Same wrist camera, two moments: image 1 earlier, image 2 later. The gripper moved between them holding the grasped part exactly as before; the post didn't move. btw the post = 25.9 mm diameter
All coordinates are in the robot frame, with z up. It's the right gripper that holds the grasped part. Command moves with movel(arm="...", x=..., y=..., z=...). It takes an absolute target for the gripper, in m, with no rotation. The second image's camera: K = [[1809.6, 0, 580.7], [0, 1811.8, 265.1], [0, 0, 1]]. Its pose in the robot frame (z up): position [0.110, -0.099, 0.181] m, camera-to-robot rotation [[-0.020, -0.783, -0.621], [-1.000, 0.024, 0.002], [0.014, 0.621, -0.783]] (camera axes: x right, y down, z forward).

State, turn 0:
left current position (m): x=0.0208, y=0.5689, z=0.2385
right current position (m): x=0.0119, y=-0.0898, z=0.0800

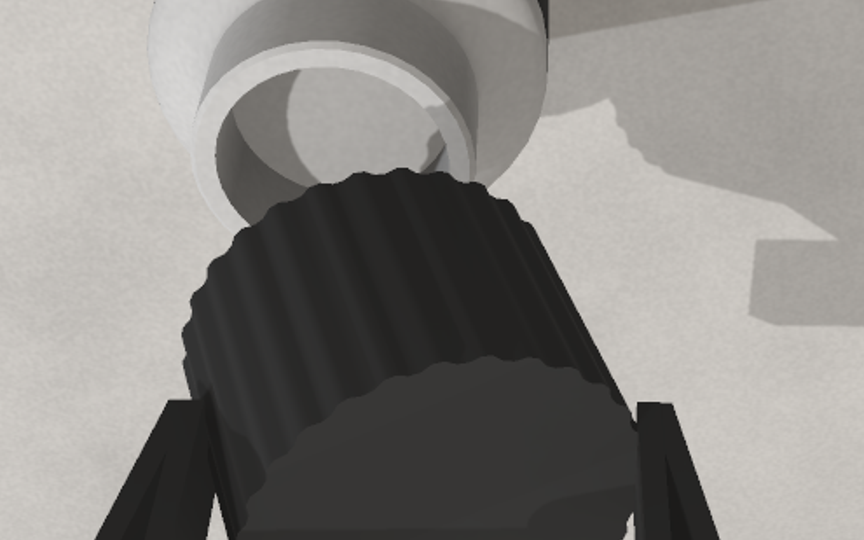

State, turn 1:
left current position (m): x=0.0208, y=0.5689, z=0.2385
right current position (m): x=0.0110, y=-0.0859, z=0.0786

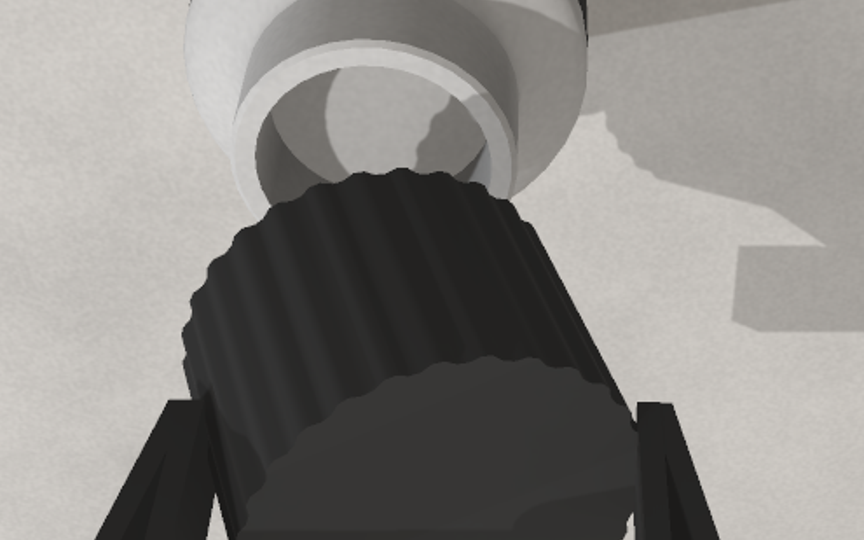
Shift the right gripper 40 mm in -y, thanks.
movel(arm="right", x=0.0110, y=-0.1259, z=0.0786)
